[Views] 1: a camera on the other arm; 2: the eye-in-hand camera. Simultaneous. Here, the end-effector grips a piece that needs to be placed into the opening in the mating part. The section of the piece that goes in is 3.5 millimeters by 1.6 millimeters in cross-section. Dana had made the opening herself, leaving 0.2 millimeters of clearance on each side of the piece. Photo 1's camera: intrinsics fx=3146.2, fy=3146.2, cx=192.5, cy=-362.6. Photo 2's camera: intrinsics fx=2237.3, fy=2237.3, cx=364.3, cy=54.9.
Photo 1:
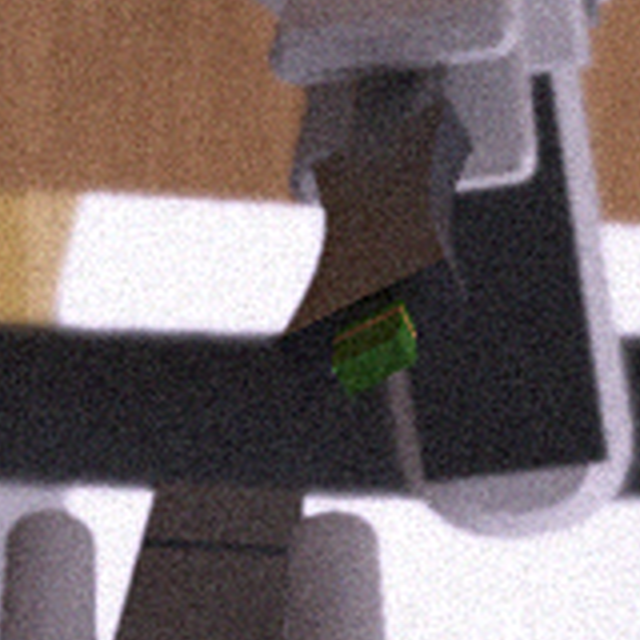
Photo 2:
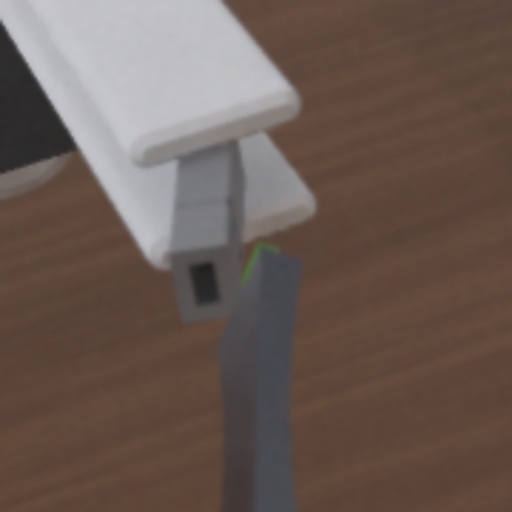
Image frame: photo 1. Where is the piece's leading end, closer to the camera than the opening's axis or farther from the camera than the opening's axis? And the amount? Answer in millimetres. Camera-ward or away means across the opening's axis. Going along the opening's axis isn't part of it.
6.3 mm closer
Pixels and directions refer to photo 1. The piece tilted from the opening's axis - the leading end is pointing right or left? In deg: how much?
0 degrees
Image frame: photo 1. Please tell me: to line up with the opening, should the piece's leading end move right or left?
Left
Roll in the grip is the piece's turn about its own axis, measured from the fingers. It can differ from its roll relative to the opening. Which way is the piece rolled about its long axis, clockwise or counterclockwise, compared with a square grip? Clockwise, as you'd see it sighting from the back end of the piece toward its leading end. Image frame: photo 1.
Clockwise
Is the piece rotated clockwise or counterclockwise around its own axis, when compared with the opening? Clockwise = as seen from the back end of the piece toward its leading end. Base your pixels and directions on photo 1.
Clockwise
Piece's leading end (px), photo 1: [372, 366]
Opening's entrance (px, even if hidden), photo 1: [228, 539]
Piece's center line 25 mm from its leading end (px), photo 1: [385, 226]
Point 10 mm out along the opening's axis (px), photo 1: [243, 463]
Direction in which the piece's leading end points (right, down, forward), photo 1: [-0.08, 0.07, -0.99]
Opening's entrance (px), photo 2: [204, 284]
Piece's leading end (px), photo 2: [260, 263]
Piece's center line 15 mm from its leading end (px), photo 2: [258, 372]
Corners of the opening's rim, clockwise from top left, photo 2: [187, 264], [213, 261], [221, 303], [196, 306]
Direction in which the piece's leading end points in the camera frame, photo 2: [-0.03, -0.43, 0.90]
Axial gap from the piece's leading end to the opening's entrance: 8.1 mm
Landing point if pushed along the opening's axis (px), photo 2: [261, 210]
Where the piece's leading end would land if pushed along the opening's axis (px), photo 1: [367, 422]
